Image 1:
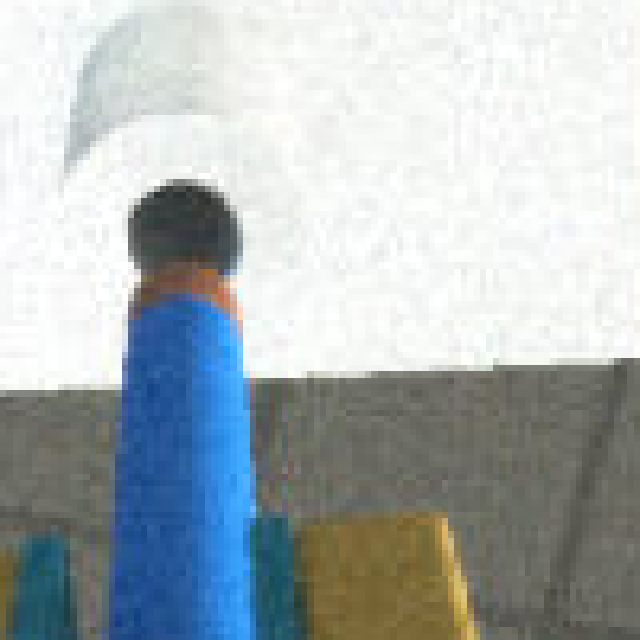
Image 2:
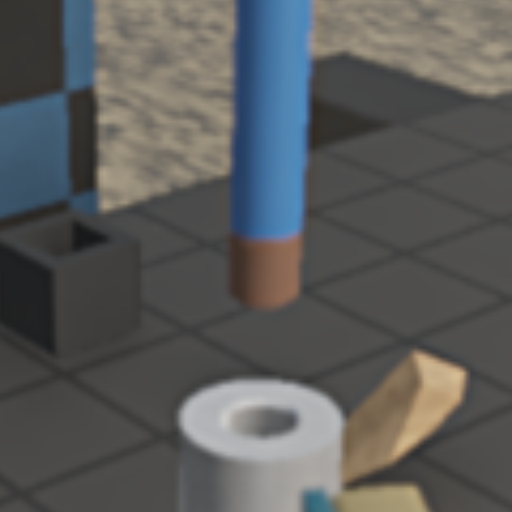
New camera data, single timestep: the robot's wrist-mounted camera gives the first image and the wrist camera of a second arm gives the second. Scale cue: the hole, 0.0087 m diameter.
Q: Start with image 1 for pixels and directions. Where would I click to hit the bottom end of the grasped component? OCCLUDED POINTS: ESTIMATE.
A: (183, 313)

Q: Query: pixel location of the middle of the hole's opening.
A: (181, 240)

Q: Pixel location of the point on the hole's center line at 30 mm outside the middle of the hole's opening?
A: (181, 366)

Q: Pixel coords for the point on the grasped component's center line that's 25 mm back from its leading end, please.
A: (183, 435)

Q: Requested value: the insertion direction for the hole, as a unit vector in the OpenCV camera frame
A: [0.00, -0.35, 0.94]

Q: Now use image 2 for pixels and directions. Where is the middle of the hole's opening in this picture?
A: (261, 418)

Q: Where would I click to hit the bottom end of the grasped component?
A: (262, 298)

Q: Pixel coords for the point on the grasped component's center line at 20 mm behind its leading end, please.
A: (268, 128)

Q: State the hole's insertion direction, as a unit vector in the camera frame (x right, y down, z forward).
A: [0.01, 0.86, 0.52]

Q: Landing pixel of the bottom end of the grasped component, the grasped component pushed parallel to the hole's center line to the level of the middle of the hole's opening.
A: (258, 421)

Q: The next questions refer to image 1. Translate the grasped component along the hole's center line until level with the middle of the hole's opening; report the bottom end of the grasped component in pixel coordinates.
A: (183, 250)

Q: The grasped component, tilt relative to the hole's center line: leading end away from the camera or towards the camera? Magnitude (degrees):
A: 0°

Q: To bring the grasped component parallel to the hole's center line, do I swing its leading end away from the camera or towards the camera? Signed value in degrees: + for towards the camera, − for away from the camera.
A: 0

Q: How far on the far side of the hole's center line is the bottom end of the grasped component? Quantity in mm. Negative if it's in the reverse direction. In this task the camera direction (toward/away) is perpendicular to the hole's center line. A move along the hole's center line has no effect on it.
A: 0.7

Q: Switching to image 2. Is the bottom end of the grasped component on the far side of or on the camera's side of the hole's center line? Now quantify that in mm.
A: 0.7 mm to the camera's side

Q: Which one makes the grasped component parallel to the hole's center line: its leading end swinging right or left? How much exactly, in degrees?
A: 0°

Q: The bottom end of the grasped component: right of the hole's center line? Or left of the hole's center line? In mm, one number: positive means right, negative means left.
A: -0.3
